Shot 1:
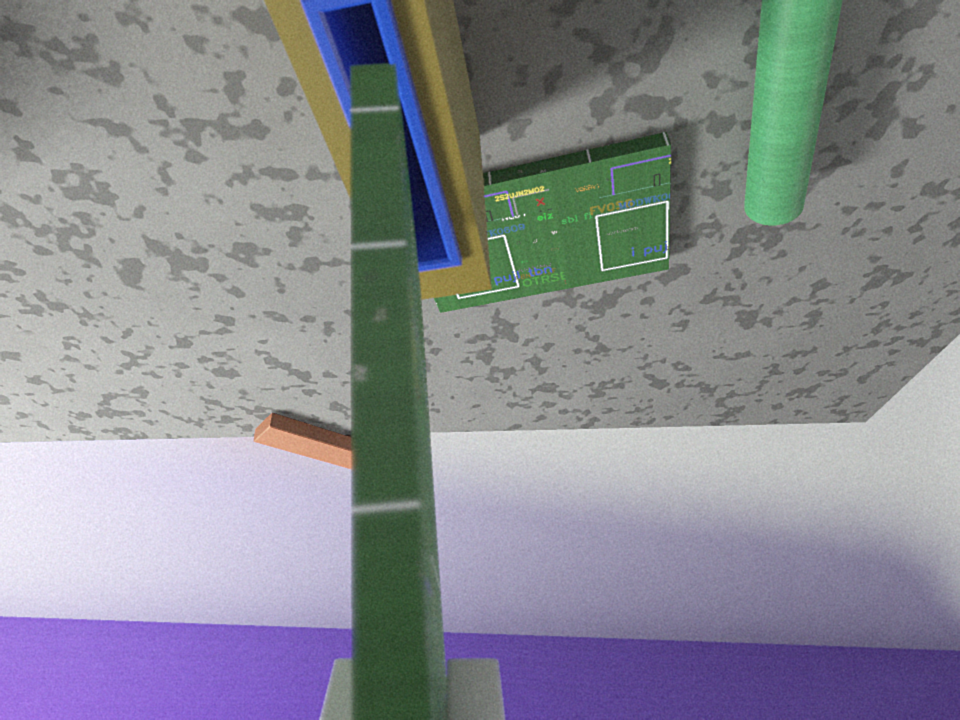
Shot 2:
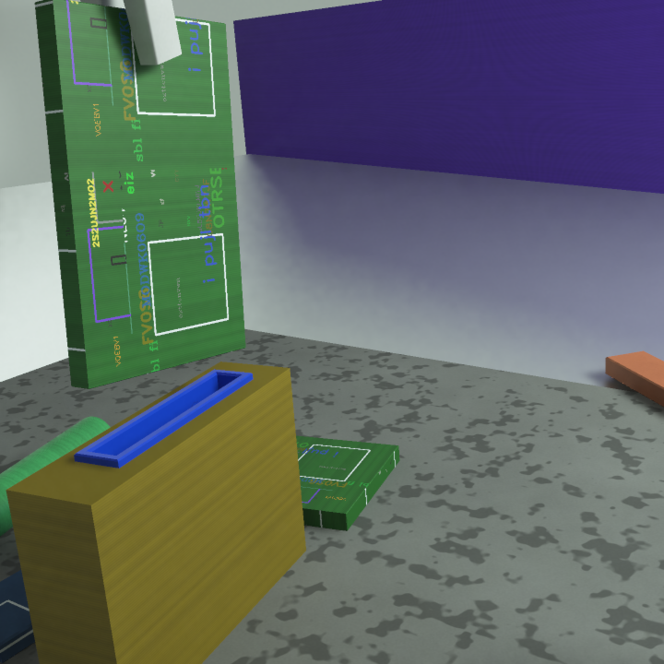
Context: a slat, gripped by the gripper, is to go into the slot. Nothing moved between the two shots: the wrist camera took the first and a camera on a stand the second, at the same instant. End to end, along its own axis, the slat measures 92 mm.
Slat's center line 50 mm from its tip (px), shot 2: (151, 180)
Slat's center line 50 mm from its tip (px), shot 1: (404, 450)
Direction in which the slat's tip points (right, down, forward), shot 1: [-0.10, -0.88, 0.47]

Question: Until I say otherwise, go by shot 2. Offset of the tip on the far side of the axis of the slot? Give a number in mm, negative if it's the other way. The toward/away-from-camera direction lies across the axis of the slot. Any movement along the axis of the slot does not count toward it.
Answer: -0.5

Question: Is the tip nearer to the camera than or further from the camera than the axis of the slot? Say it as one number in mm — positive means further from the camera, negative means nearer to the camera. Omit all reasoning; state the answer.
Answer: -0.5
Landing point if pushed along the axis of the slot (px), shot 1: (395, 158)
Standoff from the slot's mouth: 12.9 mm

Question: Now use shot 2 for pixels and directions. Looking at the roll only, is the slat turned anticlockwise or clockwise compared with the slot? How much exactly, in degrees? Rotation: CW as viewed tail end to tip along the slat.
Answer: Clockwise, 10 deg
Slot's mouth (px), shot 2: (171, 409)
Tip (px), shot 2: (165, 365)
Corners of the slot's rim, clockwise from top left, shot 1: (322, 14), (371, 3), (448, 259), (415, 265)
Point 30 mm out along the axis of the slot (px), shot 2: (157, 305)

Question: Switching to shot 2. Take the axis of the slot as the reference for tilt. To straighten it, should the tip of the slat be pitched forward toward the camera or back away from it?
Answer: The tip should be pitched back away from the camera.

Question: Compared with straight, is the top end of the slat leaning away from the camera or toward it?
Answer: Away

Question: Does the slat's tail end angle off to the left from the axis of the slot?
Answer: No

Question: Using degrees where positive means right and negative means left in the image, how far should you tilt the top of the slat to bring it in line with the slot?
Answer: -3°
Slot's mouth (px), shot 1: (397, 160)
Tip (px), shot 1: (393, 201)
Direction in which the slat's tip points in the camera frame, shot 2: [0.04, 0.98, 0.17]
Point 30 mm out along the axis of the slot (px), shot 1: (392, 269)
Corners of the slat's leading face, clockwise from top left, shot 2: (71, 386), (229, 346), (245, 348), (88, 389)
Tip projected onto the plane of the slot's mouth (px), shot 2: (171, 409)

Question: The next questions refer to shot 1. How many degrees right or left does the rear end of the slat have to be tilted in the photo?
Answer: 4° left.

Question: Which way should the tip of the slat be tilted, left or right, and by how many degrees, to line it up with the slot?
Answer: Right, 4 degrees

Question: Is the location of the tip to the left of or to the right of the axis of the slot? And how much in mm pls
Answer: Left, 0.4 mm

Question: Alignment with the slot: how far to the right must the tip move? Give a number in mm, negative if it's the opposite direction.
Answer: +0.4
